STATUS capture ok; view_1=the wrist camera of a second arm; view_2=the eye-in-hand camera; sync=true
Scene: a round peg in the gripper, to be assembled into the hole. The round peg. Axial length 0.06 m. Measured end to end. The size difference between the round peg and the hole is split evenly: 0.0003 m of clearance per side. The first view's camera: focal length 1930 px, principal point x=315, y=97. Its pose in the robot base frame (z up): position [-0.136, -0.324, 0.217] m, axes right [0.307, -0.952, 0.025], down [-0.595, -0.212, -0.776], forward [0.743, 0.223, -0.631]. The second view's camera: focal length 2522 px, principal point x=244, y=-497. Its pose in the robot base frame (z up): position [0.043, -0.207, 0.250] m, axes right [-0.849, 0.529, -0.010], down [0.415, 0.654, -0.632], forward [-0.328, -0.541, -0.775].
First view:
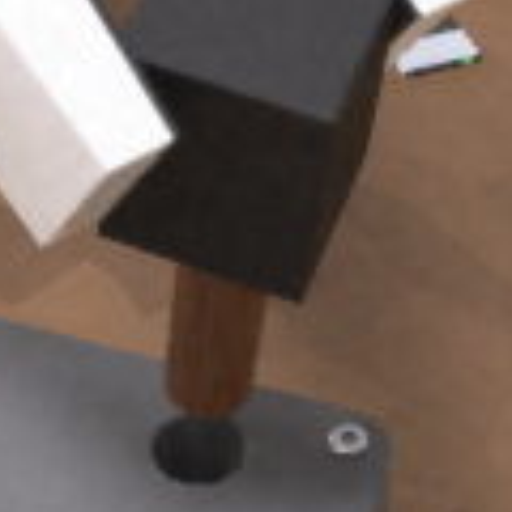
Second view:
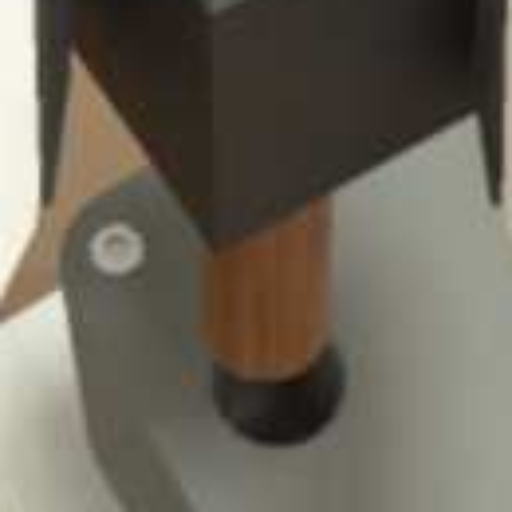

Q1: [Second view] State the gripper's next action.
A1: Swing the round peg's top 9.3 deg toward the viewer, pivoting on its leading end. Move the round peg 1.0 mm to the right. Then slide it straight in.
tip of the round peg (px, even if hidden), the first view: x=207, y=386
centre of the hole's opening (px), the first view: x=199, y=446
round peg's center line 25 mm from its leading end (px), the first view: x=227, y=249
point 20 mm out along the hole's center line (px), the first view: x=197, y=326
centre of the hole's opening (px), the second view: x=277, y=378
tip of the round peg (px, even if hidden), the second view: x=264, y=329
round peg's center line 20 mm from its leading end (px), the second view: x=265, y=185
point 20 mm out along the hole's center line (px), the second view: x=277, y=283
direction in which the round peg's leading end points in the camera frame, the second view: [0.00, 0.75, 0.66]
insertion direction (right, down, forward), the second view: [0.01, 0.63, 0.77]
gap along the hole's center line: 9.9 mm
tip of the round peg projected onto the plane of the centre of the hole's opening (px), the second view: x=265, y=374
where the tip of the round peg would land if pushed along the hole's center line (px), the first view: x=208, y=443
